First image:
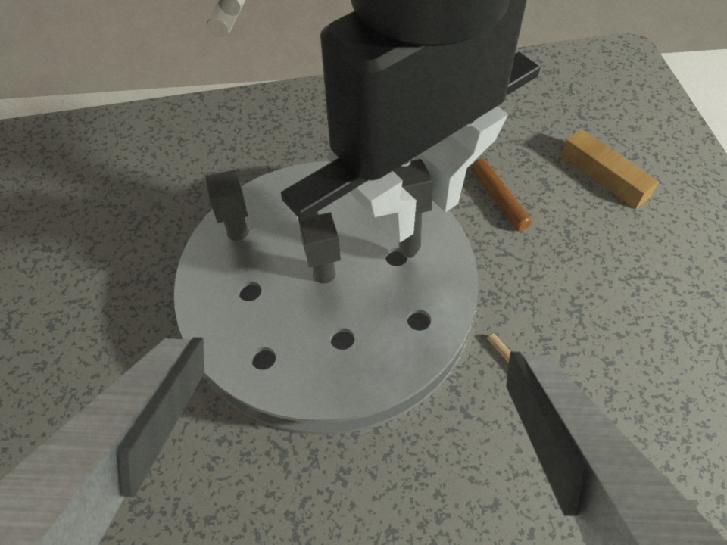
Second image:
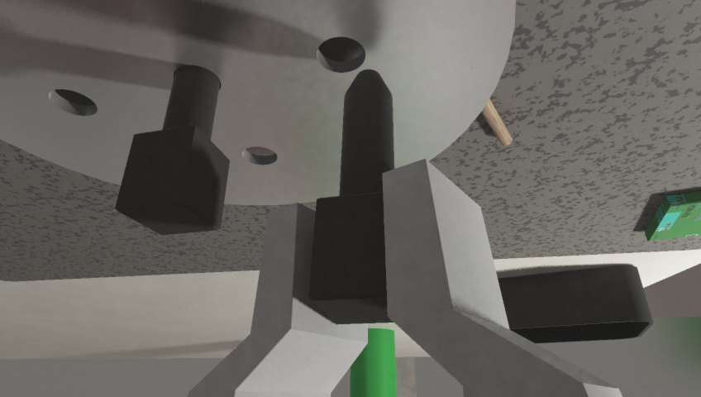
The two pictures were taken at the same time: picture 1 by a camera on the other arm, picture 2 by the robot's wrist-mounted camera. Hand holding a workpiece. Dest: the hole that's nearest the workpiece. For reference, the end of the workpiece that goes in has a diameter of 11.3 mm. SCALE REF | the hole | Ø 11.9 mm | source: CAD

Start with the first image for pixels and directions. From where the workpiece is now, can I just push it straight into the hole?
No. Swing the workpiece's back end 2.3° right and 5.2° closer to the camera, pivoting on its tip. Shift the workpiece 7 mm left and 1 mm farther from the camera. Then slide it straight in.
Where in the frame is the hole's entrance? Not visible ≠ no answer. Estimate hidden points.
[396, 256]
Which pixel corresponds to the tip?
[409, 253]
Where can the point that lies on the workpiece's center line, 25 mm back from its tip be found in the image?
[410, 220]
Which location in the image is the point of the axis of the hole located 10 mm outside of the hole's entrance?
[396, 245]
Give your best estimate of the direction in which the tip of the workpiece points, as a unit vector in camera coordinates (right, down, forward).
[0.05, 0.61, 0.79]
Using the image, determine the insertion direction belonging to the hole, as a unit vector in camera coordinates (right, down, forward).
[0.02, 0.54, 0.84]
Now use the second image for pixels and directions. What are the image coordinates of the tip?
[368, 78]
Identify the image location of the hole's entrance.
[341, 55]
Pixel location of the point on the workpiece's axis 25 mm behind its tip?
[367, 163]
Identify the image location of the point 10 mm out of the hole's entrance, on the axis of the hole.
[340, 88]
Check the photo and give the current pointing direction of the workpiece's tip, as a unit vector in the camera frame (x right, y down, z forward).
[0.03, -0.86, 0.51]
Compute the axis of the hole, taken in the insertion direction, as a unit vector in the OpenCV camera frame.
[0.00, -0.90, 0.43]
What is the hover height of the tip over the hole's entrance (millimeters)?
6
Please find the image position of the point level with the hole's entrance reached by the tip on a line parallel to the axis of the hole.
[368, 61]
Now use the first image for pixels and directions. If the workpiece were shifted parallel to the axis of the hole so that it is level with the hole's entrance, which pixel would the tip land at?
[409, 259]
